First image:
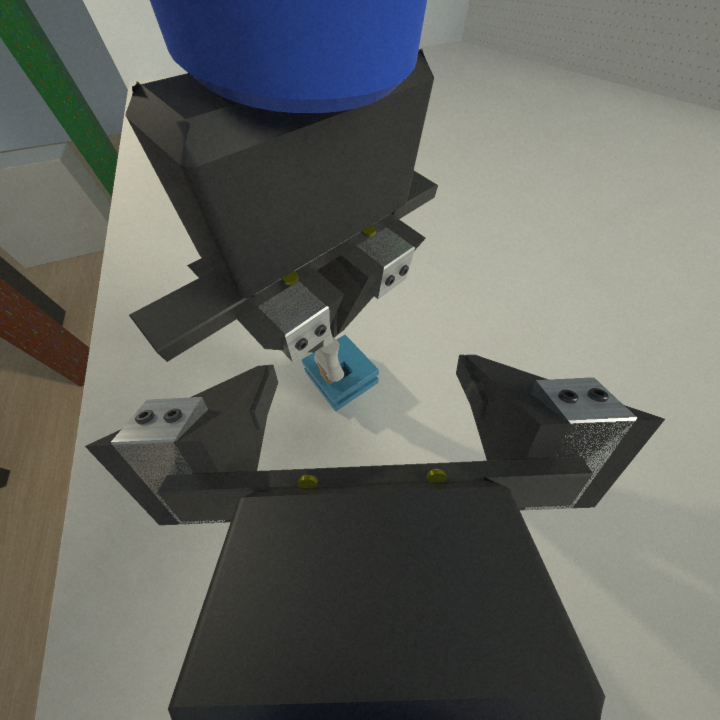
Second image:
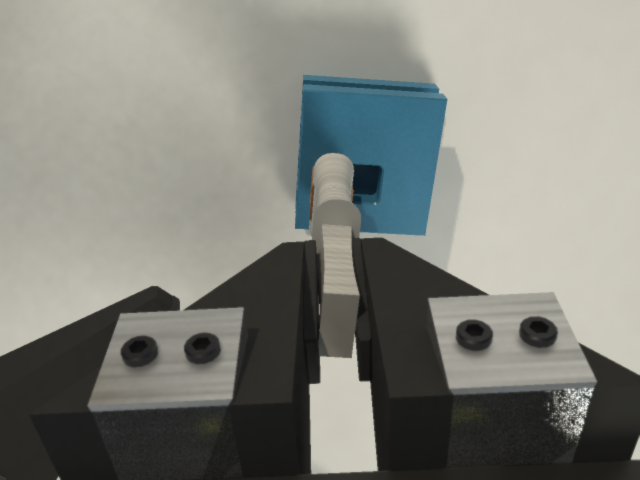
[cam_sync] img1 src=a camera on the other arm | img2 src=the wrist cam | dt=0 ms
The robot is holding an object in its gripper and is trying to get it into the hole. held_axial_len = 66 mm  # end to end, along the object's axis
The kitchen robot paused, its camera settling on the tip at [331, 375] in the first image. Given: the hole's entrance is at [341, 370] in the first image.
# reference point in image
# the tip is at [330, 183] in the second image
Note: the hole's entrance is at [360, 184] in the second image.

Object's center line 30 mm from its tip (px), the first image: [324, 347]
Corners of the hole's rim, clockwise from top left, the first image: [330, 369], [343, 360], [353, 371], [339, 380]
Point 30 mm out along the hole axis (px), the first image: [338, 341]
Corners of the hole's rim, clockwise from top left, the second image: [342, 164], [382, 166], [378, 203], [338, 201]
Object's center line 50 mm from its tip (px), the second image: [335, 279]
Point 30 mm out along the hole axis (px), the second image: [371, 234]
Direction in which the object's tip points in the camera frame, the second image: [-0.01, -0.45, 0.89]
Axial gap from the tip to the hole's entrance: 1 mm
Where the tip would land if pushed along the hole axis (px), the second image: [329, 181]
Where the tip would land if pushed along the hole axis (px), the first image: [331, 376]
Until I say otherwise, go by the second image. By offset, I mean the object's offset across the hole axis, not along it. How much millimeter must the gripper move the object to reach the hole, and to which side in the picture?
8 mm to the right
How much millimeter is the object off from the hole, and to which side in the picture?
8 mm to the left
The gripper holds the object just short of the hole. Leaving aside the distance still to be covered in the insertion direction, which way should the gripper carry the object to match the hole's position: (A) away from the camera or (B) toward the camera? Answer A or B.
A
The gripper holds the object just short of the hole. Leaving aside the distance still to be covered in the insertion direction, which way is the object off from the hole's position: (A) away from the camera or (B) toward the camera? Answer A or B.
B
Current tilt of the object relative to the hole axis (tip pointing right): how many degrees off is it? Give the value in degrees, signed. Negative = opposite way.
1
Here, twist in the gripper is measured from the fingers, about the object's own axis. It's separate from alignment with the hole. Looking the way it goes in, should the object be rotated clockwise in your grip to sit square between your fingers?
No
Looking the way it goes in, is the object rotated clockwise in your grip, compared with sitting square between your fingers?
Yes
